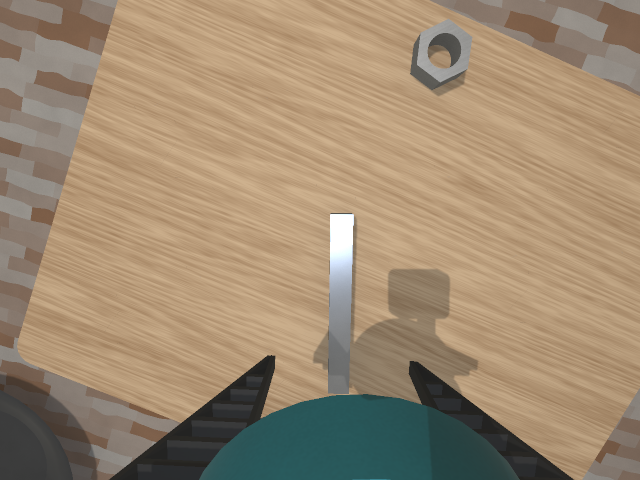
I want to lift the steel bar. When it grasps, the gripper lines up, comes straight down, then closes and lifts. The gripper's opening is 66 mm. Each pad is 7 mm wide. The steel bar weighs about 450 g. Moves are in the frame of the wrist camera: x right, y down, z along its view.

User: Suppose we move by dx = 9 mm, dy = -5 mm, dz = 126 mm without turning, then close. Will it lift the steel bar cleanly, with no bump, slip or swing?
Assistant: Yes
